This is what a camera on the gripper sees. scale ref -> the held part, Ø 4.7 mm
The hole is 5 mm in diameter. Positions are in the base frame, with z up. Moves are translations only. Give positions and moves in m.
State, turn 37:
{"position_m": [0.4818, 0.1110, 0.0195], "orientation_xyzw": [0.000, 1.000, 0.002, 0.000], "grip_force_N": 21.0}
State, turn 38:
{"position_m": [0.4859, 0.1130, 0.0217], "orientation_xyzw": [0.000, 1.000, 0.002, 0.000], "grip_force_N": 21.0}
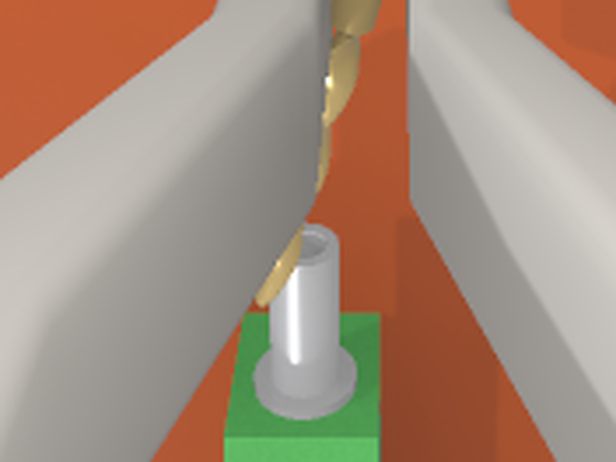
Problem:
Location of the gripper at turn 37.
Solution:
[0.4818, 0.1110, 0.0195]
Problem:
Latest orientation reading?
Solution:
[0.000, 1.000, 0.002, 0.000]
